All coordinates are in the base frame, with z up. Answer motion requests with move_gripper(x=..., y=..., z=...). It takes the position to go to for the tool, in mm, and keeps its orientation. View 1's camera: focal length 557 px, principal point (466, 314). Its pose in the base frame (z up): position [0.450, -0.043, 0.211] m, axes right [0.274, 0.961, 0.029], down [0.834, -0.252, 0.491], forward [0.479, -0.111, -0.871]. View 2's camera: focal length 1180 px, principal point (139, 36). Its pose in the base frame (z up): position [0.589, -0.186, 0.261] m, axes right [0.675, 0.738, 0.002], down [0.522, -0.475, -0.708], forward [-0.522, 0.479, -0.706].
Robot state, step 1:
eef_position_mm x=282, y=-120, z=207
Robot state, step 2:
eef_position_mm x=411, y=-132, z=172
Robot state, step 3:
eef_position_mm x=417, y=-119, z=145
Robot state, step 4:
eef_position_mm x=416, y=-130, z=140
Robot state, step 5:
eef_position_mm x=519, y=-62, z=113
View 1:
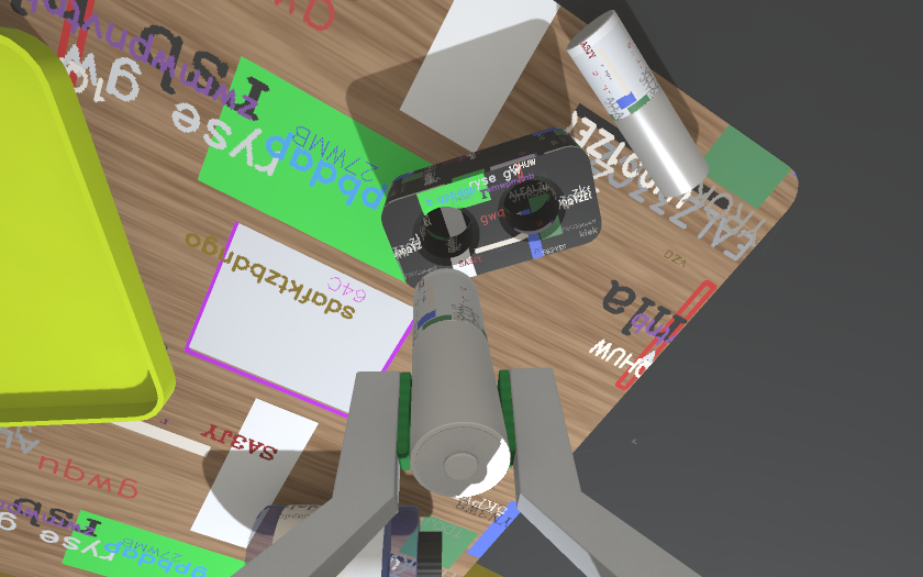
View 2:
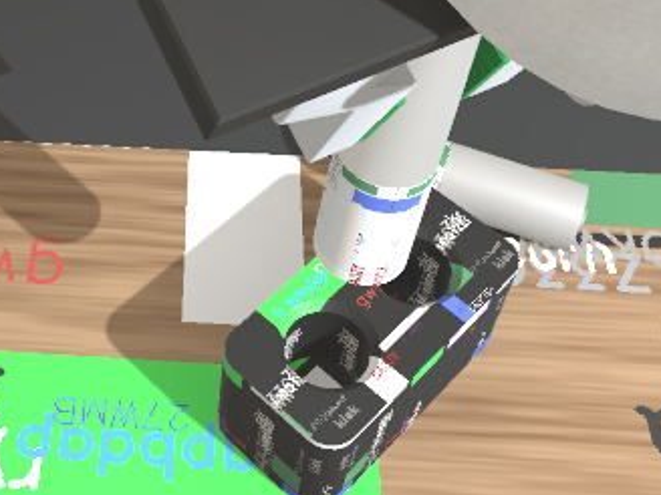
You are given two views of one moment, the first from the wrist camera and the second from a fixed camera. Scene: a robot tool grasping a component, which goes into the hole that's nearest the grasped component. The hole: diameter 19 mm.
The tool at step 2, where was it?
x=411, y=-132, z=172
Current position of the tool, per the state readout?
x=519, y=-62, z=113
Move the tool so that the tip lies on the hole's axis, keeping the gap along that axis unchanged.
move_gripper(x=516, y=-61, z=113)
